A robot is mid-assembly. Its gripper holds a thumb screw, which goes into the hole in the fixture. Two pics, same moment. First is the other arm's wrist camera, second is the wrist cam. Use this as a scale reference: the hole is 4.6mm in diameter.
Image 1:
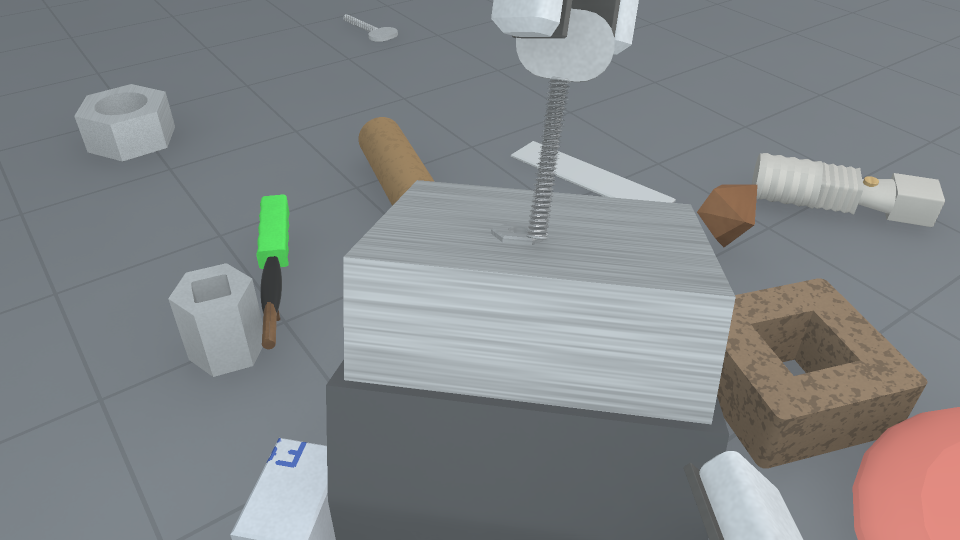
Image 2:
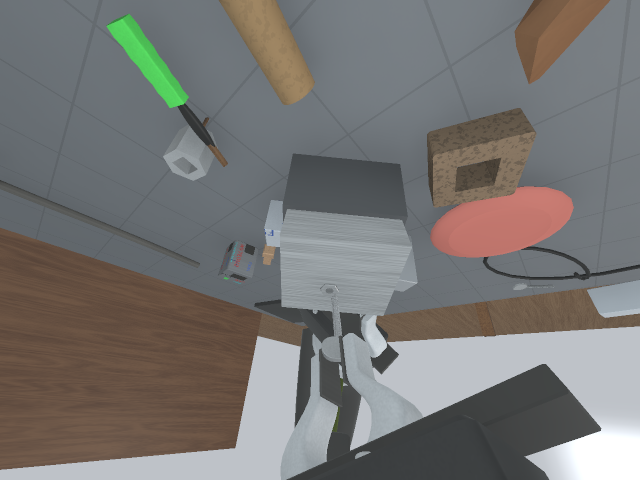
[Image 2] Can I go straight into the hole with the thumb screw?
Not yet. Swing the thumb screw's tail end 4° left and 10° to the far side, pivoting on its tip. Move the thumb screw 2.9 mm left and 5.7 mm to the near side. Then push it straight in.
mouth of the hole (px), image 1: x=520, y=230
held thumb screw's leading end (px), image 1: x=536, y=237
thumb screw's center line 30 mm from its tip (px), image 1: x=561, y=67
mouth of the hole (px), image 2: x=329, y=290
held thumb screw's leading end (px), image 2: x=334, y=298
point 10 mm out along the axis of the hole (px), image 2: x=329, y=305
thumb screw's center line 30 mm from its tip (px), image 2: x=338, y=341
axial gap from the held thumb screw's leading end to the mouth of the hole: 0.5 mm
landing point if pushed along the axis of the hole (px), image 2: x=334, y=297
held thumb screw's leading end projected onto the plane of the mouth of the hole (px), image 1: x=536, y=240
